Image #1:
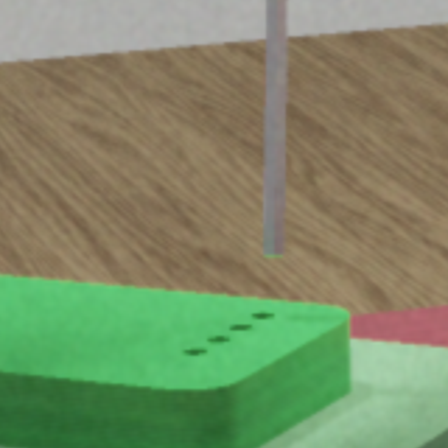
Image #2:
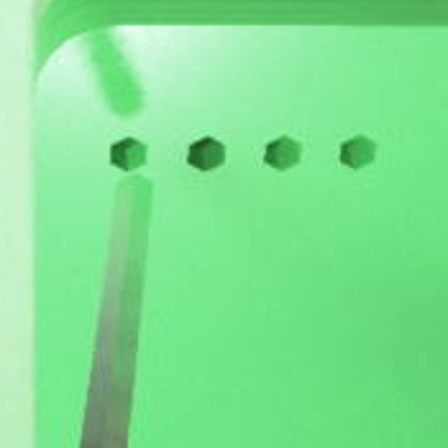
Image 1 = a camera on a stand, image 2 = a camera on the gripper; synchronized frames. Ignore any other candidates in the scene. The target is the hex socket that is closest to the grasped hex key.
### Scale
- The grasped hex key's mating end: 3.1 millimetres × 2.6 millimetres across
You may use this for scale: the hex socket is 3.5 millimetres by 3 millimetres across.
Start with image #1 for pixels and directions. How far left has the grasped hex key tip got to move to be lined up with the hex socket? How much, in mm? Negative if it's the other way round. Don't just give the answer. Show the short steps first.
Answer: Tip at (273, 255), hex socket at (262, 315)
Gap along the axis ≈ 8.1 mm
Pushed straight in, it lands at (276, 316)
Its miss has a component of 13.2 px right
Scale that way ≈ 7.78 px/mm
Offset = 13.2 / 7.78 = 1.7 mm
Answer: 1.7

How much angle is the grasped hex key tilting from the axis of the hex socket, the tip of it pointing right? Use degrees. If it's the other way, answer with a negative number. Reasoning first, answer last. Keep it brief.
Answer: Tip at (273, 255)
30 mm back along its center line: (276, 15)
If it were straight, that would be at (263, 19)
The difference has a component of 13.2 px right
At about 7.99 px/mm, that's 13.2 / 7.99 = 1.7 mm
Its rear end leans asin(1.7 / 30) = 3° that way, so its tip points left
Answer: -3

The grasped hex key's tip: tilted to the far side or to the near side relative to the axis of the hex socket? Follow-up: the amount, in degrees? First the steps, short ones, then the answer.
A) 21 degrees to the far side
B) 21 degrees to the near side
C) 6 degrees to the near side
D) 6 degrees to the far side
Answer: If it were straight, the grasped hex key would be seen about 76° from end-on
It's seen about 82° from end-on
Its rear end leans 82 - 76 = 6° to the far side, so its tip points to the near side
Answer: C

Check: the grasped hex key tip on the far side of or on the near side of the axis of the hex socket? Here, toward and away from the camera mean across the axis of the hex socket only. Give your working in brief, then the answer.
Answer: Image #1: tip at (273, 255), hex socket at (262, 315)
Image #2: tip at (135, 188), hex socket at (128, 154)
Let g be the gap along the axis, d the offset away from image #1's camera, and s the offset to the right in image #1
s ≈ 1.7 mm
In image #1 it looks 7.6 mm out along the axis: 0.97 g + 0.25 d = 7.6
In image #2 it looks 0.2 mm across the axis (right is positive): -0.94 d - 0.35 s = 0.2
Solving: g = 8.1 mm, d = -0.8 mm
Answer: Near side
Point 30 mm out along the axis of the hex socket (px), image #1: (252, 82)
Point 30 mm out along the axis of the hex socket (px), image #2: (155, 410)
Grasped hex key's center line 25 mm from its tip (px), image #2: (107, 420)
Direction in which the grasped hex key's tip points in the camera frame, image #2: [0.12, -0.44, 0.89]
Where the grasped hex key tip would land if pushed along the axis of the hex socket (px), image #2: (128, 133)
